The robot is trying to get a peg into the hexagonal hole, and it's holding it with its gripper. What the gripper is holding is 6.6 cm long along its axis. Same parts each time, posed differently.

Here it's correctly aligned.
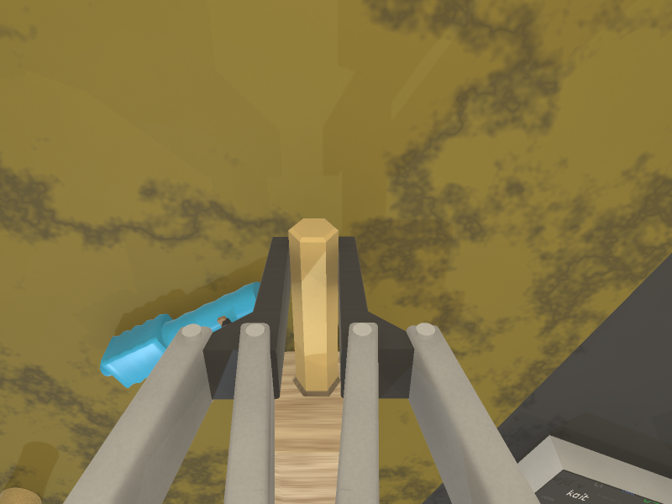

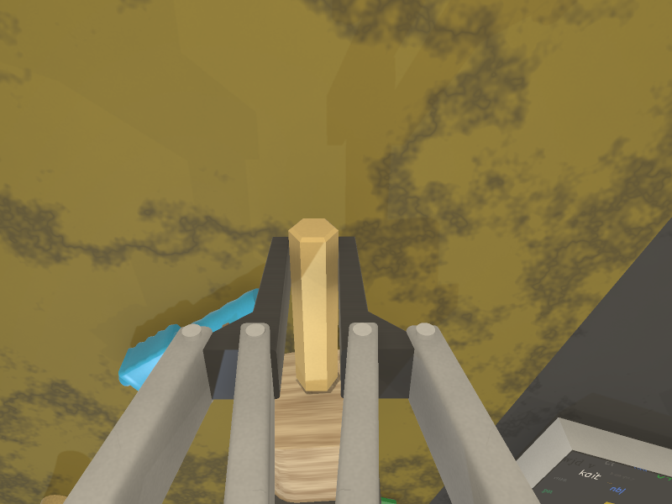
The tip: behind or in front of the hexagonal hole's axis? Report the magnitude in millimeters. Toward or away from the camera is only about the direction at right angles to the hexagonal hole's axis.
in front, 7.4 mm
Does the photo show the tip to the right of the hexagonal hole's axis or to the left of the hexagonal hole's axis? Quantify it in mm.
left, 0.9 mm
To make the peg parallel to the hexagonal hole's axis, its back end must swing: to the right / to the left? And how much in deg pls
left, 5°
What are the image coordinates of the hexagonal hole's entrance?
(318, 377)

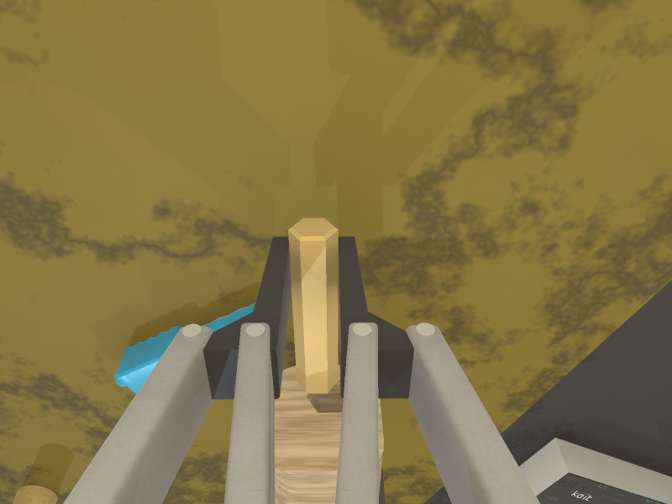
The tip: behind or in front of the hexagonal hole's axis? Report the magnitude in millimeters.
behind, 0.3 mm
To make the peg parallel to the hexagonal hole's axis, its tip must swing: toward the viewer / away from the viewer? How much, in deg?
away, 5°
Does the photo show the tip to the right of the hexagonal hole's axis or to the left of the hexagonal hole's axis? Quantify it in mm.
left, 4.7 mm
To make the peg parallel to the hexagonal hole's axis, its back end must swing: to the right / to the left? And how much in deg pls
0°
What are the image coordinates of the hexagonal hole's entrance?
(330, 394)

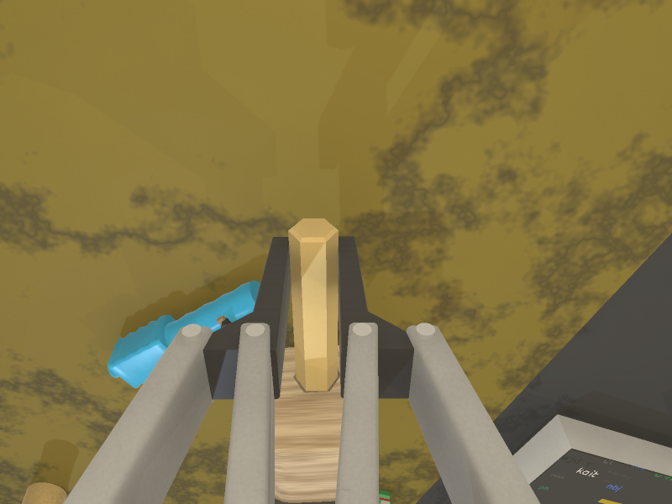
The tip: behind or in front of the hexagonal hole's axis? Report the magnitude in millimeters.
in front, 2.6 mm
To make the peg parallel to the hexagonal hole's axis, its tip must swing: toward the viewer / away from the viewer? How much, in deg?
away, 2°
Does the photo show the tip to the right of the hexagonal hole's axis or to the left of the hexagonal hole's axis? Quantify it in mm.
left, 0.3 mm
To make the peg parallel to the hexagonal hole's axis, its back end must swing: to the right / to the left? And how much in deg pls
left, 4°
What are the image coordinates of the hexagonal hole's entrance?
(317, 374)

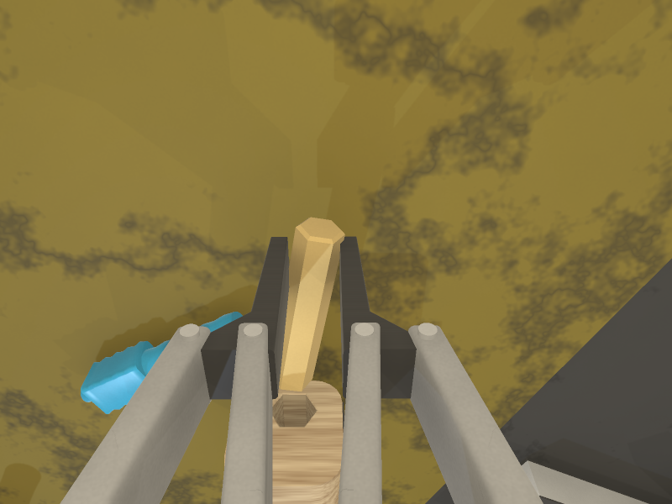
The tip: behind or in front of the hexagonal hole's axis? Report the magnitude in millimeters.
behind, 3.6 mm
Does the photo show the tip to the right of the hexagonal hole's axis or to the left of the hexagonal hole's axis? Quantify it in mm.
left, 0.1 mm
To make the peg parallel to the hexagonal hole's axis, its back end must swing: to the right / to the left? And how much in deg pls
left, 10°
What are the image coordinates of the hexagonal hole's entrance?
(293, 409)
